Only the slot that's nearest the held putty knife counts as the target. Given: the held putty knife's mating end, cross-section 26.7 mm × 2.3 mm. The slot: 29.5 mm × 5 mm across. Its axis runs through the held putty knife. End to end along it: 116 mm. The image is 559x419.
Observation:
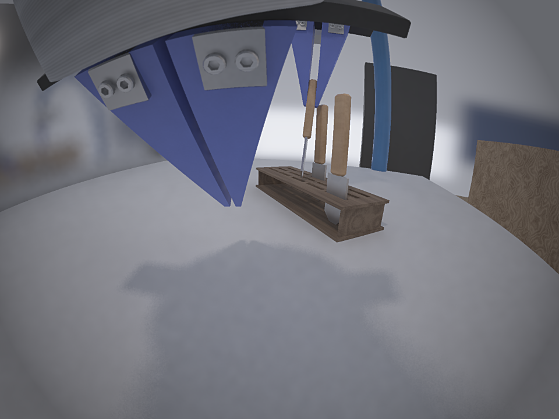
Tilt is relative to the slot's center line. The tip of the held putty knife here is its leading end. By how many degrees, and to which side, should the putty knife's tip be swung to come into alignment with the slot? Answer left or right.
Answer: 5 degrees, right
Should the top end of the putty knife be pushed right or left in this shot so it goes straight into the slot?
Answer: Left.
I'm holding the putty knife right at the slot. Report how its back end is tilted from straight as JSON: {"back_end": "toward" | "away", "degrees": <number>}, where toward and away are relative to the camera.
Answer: {"back_end": "away", "degrees": 7}
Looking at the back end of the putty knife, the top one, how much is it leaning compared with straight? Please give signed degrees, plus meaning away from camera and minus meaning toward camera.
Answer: +7°
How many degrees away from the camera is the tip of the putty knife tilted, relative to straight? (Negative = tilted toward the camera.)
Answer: -7°
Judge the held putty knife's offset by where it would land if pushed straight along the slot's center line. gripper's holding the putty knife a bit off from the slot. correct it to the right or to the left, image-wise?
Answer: to the left
